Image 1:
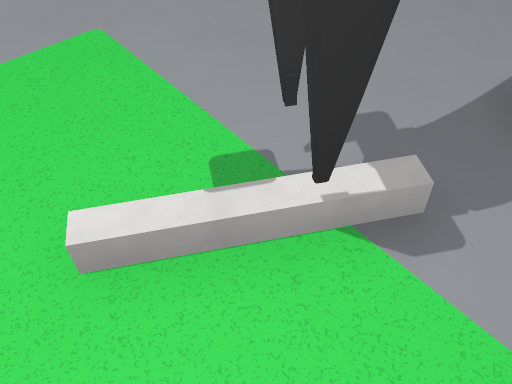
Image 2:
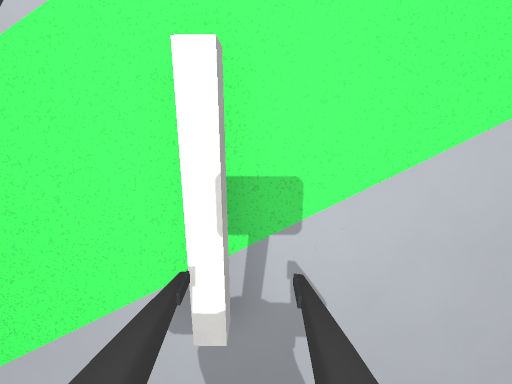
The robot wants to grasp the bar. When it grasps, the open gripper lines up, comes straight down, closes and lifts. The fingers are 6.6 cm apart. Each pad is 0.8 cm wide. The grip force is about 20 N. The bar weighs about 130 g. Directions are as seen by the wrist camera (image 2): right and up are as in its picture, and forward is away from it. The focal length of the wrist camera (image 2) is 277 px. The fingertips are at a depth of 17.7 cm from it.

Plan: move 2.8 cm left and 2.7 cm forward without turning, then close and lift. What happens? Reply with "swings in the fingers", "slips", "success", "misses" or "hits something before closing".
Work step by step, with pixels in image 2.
Open fingertips: (160, 264) and (249, 266)
Their height above the table: 1.7 cm
Way in: clear.
The fingers overlap it by 1.0 cm from their tips.
Width at the pads: 2.4 cm
Once gripped, the pads press on it head-on.
Weight: about 130 g
Center of mass: (206, 208), 4.4 cm horizontally from the middle of where it's gripped
The pads can hold that.
Answer: success
